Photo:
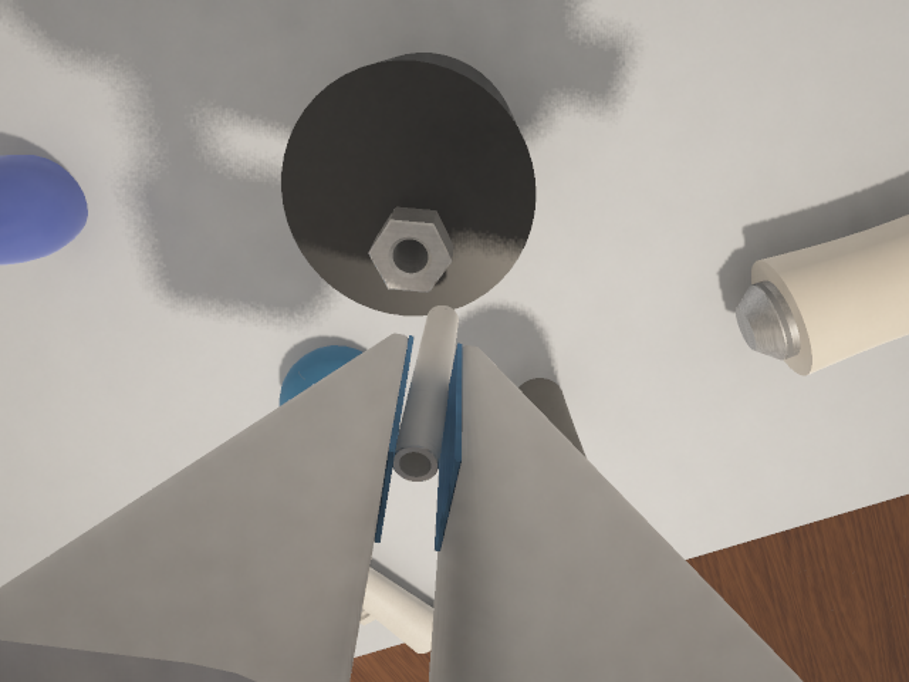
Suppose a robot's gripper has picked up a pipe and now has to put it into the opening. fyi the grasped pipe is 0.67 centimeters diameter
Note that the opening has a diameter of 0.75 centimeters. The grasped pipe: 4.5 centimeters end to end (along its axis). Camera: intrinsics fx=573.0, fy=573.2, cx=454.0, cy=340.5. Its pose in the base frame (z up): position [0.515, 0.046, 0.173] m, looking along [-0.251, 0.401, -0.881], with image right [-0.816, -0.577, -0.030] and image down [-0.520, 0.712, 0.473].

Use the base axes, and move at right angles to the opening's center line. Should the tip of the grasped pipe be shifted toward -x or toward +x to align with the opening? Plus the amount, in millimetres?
+x, 12.4 mm
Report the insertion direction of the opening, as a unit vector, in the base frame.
[0.00, 0.00, -1.00]
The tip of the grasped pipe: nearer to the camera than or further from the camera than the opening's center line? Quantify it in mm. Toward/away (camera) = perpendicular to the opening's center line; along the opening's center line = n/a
Further, 10.1 mm
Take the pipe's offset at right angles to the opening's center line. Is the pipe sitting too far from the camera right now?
Yes
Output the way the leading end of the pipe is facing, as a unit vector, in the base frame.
[-0.02, -0.03, -1.00]
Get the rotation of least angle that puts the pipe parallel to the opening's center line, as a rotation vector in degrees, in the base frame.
[2, -1, 0]
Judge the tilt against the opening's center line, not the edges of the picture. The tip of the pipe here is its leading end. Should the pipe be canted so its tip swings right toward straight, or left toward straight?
Left
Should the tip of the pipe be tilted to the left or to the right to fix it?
The tip should be tilted to the left.
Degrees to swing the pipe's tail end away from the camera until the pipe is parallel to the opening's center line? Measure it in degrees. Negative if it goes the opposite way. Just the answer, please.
-1
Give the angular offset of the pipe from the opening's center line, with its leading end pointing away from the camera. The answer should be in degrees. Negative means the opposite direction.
-1
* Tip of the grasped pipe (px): [442, 319]
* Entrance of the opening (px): [410, 257]
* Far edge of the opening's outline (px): [407, 274]
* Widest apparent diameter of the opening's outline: 36 px
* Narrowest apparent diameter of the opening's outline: 33 px
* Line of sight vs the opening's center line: 21°
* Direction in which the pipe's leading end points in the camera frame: [0.07, -0.48, 0.87]
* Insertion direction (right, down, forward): [0.03, -0.47, 0.88]
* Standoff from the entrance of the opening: 5.2 mm
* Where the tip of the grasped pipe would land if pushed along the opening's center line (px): [443, 309]
